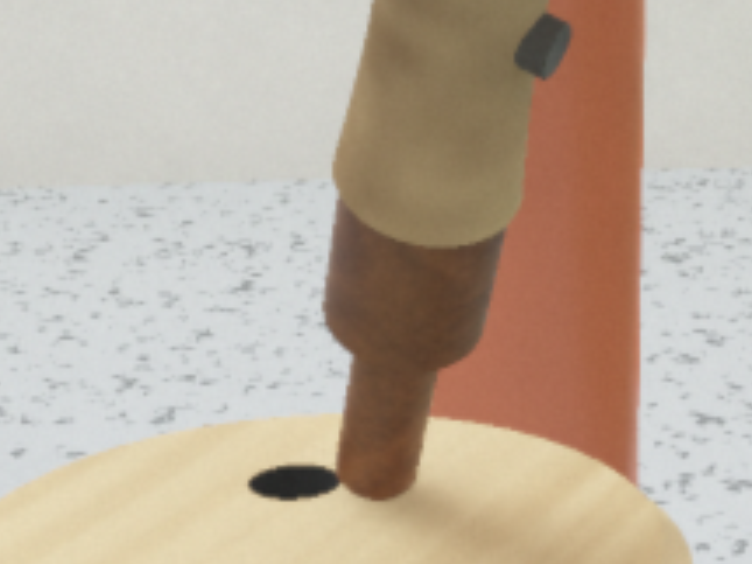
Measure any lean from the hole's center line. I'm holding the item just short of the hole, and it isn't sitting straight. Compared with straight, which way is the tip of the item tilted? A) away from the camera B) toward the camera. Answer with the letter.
A

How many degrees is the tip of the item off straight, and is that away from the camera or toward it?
30°, away from the camera

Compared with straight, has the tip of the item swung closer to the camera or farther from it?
farther

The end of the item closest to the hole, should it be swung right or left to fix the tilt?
It should be swung right.

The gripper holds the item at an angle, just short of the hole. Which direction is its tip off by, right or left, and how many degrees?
Left, 7 degrees

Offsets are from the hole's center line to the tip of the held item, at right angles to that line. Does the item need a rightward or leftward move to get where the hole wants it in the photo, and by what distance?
Leftward, 4.3 mm

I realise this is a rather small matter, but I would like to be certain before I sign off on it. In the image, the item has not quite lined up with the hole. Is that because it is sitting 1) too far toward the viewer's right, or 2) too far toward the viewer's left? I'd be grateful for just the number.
1

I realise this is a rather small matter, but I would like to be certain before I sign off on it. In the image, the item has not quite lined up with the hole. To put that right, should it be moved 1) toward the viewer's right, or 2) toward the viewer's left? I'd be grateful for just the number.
2

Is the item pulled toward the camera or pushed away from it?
pulled
